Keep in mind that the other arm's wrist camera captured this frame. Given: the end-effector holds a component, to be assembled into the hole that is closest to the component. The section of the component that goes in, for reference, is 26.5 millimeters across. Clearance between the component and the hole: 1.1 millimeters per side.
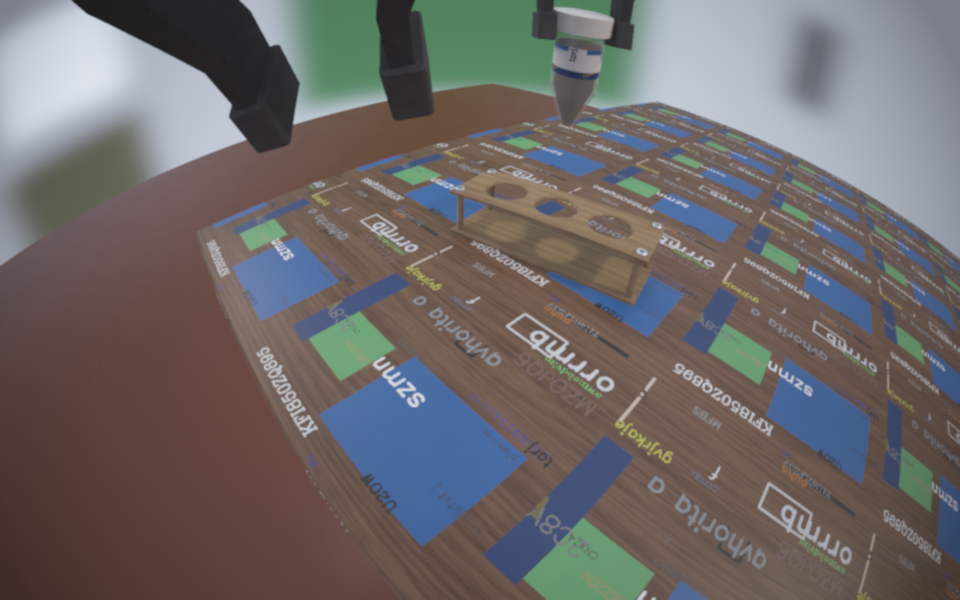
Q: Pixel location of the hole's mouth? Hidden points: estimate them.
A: [556, 206]
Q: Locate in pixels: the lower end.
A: [566, 124]
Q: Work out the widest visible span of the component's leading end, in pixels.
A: 11 px
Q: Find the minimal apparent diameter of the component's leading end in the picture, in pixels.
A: 4 px
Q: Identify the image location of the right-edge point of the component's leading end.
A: [572, 125]
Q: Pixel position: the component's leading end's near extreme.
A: [566, 126]
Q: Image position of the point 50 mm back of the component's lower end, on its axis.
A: [579, 45]
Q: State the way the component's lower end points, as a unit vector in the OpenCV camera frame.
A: [-0.02, 0.64, 0.77]
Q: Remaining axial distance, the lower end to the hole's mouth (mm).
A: 54.7 mm
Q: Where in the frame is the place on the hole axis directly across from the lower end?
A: [566, 125]
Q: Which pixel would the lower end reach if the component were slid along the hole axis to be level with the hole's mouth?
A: [556, 204]
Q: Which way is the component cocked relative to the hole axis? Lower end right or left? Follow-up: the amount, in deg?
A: left, 3°
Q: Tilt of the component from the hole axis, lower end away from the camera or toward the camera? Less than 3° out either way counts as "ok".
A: away
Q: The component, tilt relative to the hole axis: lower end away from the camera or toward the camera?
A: away
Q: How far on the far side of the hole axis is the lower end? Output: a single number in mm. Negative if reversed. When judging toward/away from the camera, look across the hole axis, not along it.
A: 2.5
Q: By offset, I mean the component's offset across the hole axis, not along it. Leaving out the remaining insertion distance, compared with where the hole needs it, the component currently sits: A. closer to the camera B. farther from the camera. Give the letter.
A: B
